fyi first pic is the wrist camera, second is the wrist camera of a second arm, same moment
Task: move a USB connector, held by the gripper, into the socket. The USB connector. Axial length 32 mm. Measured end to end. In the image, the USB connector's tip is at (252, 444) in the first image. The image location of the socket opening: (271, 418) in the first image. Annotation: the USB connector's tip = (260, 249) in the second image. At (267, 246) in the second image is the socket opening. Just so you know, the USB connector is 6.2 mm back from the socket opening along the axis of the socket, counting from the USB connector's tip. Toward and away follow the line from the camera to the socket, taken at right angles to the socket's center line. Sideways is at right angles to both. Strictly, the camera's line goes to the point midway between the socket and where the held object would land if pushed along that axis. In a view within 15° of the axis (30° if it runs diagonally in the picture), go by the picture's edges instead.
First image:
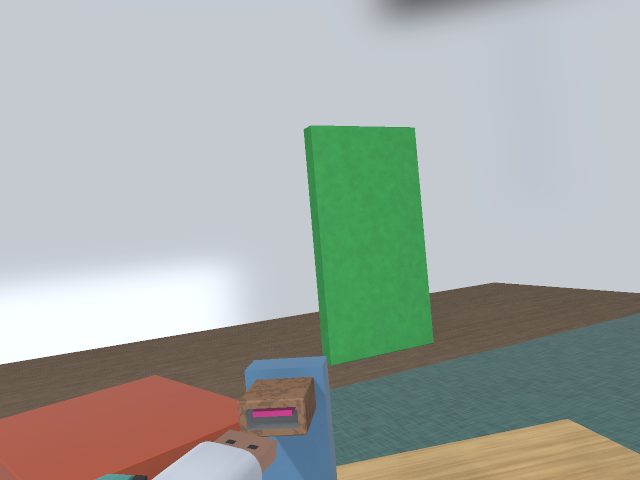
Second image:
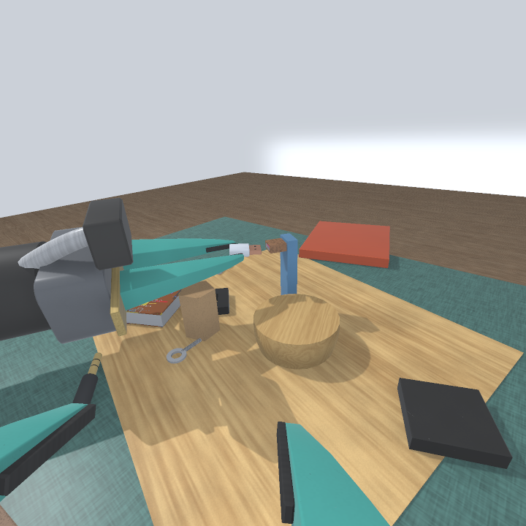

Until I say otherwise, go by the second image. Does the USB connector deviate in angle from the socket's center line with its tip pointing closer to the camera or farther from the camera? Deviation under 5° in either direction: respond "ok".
Closer
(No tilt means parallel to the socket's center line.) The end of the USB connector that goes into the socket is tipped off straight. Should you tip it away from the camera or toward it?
away
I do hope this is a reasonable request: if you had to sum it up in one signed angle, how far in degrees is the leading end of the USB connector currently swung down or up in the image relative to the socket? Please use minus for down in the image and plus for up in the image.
-6°
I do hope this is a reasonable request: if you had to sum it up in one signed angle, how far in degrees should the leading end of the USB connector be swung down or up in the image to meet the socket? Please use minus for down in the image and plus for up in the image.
+6°
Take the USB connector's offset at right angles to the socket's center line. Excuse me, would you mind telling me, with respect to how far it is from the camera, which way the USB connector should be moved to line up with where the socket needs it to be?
Nearer the camera
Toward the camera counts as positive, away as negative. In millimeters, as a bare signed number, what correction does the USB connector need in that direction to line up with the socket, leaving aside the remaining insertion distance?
4.4
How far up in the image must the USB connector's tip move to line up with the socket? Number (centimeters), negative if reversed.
+0.16
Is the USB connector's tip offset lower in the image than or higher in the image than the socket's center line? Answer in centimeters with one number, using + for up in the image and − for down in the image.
-0.16
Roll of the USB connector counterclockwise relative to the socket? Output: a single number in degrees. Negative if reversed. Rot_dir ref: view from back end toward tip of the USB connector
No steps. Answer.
-10
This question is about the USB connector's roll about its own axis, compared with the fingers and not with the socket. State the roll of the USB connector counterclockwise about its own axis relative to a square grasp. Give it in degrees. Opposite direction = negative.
0
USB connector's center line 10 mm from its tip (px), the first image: (231, 463)
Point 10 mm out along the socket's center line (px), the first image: (262, 436)
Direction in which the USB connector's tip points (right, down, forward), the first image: [0.29, 0.02, 0.96]
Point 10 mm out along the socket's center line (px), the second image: (258, 248)
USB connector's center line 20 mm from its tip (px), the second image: (241, 250)
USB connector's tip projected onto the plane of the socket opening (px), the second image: (266, 248)
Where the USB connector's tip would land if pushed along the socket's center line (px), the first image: (259, 432)
